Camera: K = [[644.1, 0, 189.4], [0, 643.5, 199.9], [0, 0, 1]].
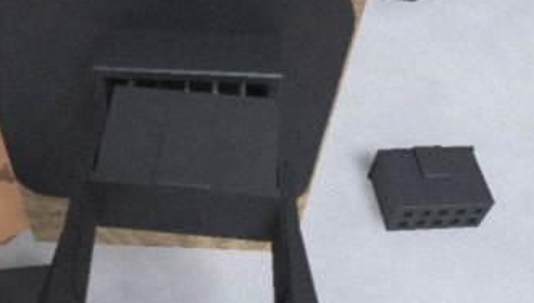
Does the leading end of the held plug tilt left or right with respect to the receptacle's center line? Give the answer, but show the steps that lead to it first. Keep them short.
Leading end at (195, 116)
20 mm back along its center line: (186, 191)
If it were straight, that would be at (192, 192)
The difference has a component of 6.6 px left
At about 5.2 px/mm, that's 6.6 / 5.2 = 1.3 mm
Its back end leans asin(1.3 / 20) = 4° that way, so its leading end points right
Final answer: right

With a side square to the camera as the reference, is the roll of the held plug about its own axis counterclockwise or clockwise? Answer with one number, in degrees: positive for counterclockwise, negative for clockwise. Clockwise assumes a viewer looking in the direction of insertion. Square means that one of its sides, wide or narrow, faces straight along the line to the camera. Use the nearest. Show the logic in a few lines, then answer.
Across its leading end, its midline runs from (118, 109) to (274, 122)
Square to the camera, that would run from (117, 106) to (273, 125)
So it's rolled about 3° counterclockwise
Final answer: +3

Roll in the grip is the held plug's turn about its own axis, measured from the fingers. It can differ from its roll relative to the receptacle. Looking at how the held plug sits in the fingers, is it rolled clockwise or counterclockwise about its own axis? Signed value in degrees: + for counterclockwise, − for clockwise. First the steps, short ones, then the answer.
Across its leading end, its midline runs from (118, 109) to (274, 122)
Square in the fingers, that would run from (118, 109) to (274, 122)
So it's rolled about 0°
Final answer: 0

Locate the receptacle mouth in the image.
(186, 107)

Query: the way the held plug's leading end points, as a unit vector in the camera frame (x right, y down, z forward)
[0.10, -0.81, 0.58]

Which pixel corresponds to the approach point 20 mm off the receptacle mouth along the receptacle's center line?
(182, 181)

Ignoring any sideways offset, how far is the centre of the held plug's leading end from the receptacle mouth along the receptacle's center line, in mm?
2.4 mm

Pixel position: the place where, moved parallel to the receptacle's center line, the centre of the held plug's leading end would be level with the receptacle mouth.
(196, 107)
